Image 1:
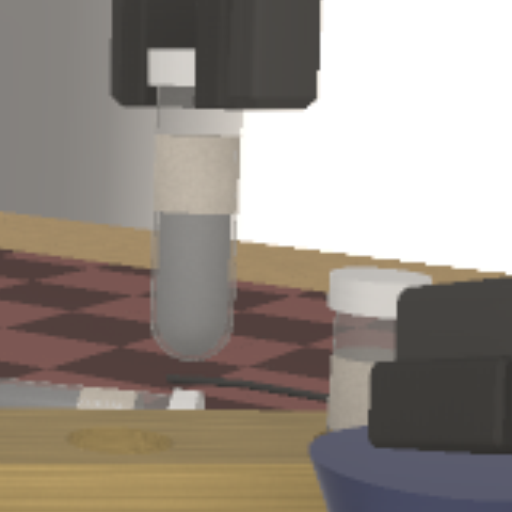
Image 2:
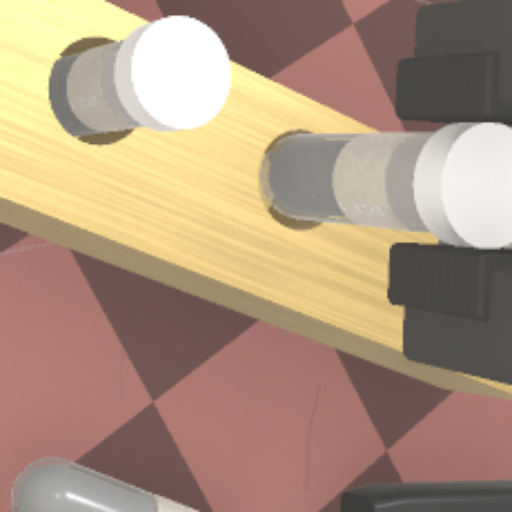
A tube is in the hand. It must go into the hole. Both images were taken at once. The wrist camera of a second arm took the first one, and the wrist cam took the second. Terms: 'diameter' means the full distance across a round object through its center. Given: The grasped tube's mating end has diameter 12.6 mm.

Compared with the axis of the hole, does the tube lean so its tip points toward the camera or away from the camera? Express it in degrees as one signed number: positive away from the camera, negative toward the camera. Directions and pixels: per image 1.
-3

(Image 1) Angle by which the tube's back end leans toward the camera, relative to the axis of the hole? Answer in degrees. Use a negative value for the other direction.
-3

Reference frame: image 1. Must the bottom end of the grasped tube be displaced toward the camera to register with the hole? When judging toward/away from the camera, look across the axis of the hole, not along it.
Yes

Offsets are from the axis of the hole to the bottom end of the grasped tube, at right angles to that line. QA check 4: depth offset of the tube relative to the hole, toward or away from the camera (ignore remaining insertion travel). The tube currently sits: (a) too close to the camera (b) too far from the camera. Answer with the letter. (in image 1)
b
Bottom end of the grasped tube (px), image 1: (190, 360)
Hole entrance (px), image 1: (119, 440)
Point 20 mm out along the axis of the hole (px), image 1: (126, 309)
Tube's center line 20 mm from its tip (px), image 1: (194, 227)
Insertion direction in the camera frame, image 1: [-0.04, 0.98, 0.22]
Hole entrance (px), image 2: (300, 179)
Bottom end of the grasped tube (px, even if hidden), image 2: (280, 175)
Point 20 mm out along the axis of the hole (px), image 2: (376, 175)
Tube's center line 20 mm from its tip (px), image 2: (360, 179)
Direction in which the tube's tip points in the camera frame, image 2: [-0.47, 0.02, 0.88]
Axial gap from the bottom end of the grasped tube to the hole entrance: 11.6 mm
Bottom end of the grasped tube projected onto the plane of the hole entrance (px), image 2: (240, 178)
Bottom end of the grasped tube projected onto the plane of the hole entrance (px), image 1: (185, 434)

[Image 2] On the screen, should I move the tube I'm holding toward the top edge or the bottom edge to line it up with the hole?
bottom

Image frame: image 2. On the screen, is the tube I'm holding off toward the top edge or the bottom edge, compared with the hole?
top
